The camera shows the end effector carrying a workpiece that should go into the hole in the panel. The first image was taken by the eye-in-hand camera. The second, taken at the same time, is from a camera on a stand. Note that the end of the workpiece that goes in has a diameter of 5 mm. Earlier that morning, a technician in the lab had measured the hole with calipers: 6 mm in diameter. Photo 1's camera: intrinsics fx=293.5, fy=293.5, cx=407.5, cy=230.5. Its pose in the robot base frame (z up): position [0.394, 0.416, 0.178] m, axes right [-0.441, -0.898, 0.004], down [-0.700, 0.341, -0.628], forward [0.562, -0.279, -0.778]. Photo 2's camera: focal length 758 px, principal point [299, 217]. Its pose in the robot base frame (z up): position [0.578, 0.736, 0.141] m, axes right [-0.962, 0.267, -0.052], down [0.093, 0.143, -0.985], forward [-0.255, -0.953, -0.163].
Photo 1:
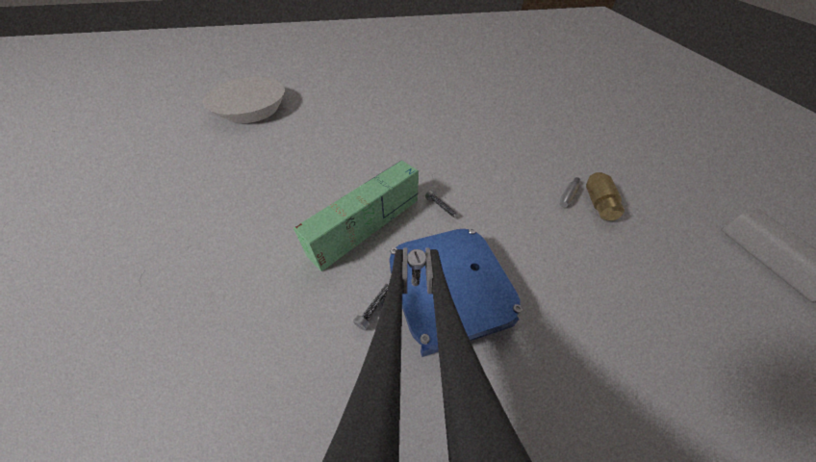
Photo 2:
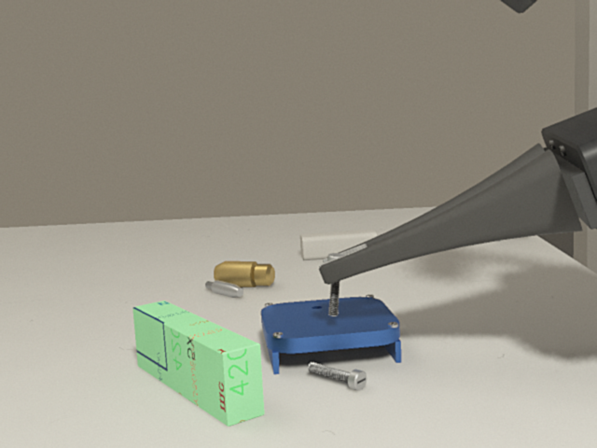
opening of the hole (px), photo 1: [474, 267]
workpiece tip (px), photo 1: [415, 282]
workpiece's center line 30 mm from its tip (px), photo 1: [417, 258]
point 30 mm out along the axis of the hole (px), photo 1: [484, 238]
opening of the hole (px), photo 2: [316, 307]
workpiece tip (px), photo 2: [333, 315]
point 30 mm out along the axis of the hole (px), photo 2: [314, 256]
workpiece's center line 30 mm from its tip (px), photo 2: [336, 258]
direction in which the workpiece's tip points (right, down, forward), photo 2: [-0.05, 0.98, 0.19]
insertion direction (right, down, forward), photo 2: [0.05, 0.99, 0.16]
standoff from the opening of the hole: 0.007 m
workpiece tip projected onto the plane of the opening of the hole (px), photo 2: [333, 328]
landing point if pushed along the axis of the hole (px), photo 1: [415, 288]

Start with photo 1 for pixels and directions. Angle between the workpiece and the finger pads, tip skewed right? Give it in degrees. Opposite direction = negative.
0

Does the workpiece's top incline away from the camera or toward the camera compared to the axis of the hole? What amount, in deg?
toward, 6 degrees

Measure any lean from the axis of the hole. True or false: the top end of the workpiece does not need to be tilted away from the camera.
False

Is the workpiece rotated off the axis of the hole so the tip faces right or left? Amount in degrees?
left, 1 degree

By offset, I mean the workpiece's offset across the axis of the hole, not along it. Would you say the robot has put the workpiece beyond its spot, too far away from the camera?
No

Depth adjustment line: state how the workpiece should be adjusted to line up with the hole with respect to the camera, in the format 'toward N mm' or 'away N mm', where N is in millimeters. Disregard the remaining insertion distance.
away 24 mm
